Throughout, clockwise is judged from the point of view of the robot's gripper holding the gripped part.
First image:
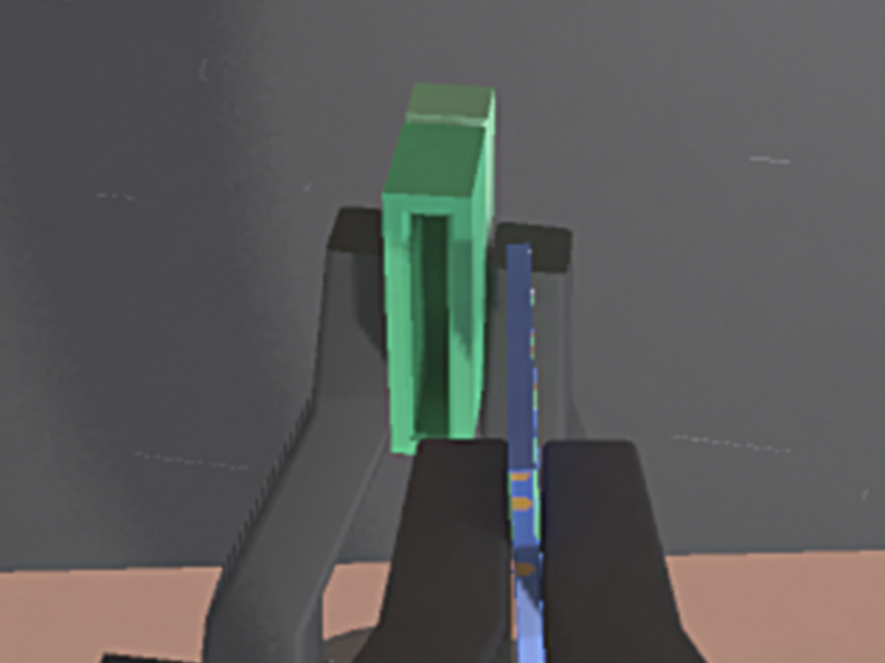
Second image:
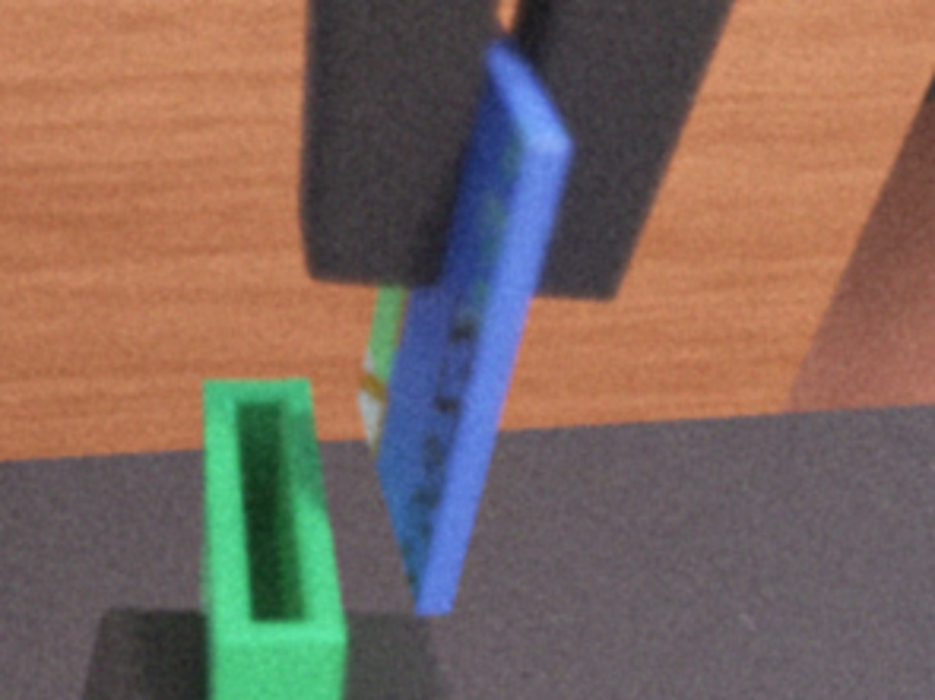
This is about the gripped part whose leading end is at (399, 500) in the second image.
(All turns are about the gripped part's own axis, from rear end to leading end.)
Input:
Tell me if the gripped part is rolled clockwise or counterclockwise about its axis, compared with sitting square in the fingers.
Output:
counterclockwise
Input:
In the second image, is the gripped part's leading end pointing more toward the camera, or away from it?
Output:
away
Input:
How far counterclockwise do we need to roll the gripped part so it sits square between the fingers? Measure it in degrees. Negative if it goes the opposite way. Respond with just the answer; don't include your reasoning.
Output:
-3.6
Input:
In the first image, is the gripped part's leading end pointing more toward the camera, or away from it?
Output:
away
